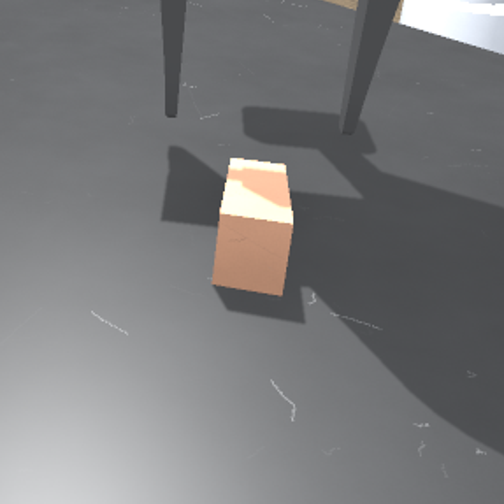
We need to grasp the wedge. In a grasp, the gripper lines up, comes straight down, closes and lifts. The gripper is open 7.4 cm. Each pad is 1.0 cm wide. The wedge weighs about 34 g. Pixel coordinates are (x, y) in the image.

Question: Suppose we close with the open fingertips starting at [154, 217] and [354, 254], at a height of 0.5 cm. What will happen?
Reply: It's held firmly, and lifts cleanly.
